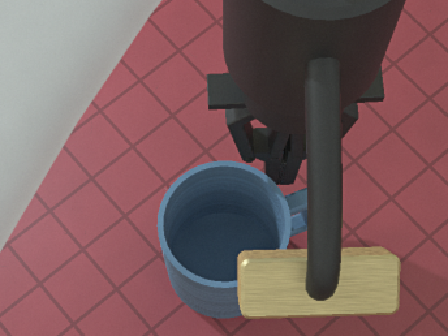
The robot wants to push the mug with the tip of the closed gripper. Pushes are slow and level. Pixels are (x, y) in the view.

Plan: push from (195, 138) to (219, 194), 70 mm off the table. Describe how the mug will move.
It slides along with almost no turn.
